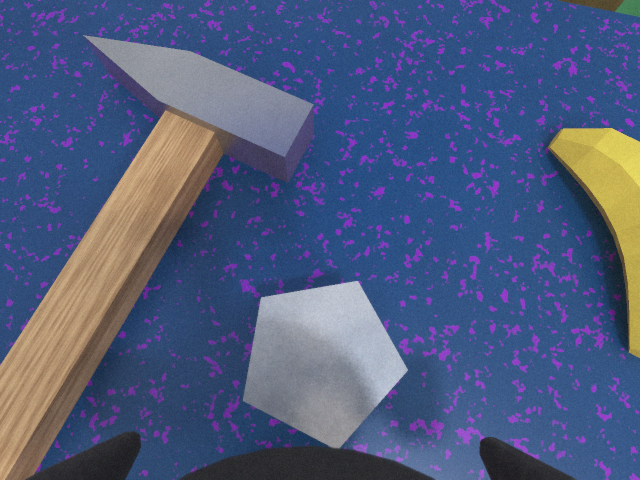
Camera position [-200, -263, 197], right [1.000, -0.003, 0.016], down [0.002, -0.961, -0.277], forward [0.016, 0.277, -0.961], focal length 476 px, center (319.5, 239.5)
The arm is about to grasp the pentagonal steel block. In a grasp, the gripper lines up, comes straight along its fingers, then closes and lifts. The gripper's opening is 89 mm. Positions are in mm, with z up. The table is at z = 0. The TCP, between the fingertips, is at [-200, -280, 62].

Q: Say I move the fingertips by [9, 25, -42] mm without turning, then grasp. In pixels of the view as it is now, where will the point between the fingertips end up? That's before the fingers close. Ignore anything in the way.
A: [337, 353]

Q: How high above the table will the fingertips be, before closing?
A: 20 mm

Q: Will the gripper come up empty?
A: No.

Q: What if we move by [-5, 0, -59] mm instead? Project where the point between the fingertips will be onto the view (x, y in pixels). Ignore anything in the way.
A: [297, 422]
